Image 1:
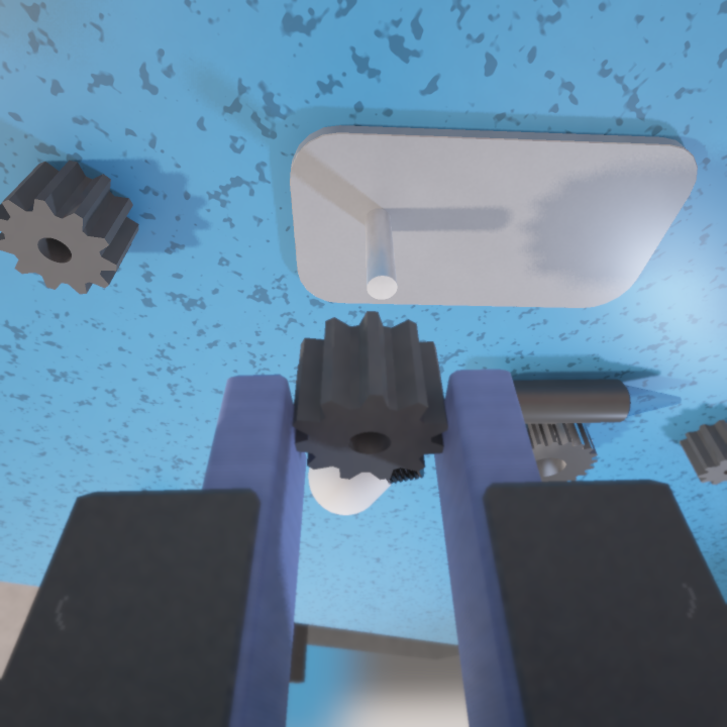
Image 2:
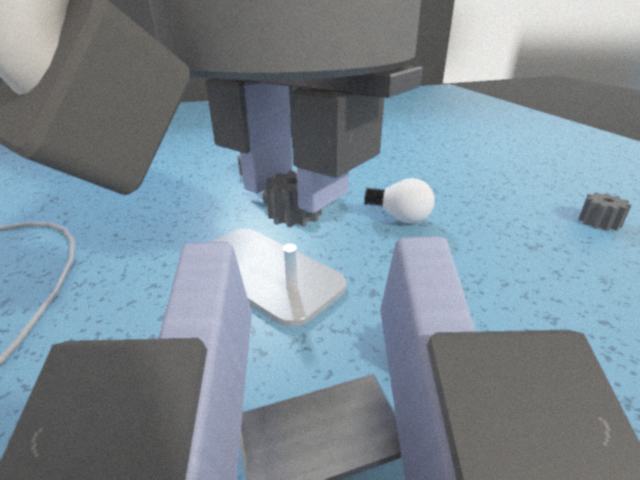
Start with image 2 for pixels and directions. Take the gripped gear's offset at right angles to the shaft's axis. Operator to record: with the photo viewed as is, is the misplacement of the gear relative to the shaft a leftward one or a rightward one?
Rightward
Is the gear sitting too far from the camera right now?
No
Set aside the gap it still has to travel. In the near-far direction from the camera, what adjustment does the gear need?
Move it farther from the camera.
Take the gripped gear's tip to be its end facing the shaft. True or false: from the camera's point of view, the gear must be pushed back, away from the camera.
True
